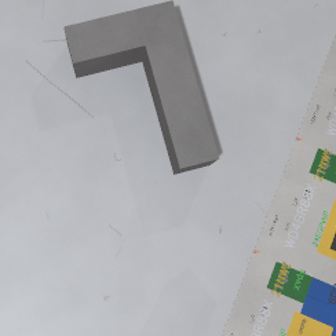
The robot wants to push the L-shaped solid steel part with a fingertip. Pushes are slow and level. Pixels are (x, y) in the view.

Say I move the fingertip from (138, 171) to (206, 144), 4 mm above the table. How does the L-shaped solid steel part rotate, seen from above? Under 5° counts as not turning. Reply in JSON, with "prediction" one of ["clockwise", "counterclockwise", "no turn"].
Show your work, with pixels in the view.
In the view, it goes mostly right.
The center of mass is at (152, 75). Projected to the push's height, it's at (150, 80).
The push's line passes below the center of mass.
Pushing right, below the center of mass, turns it counterclockwise.
Answer: {"prediction": "counterclockwise"}
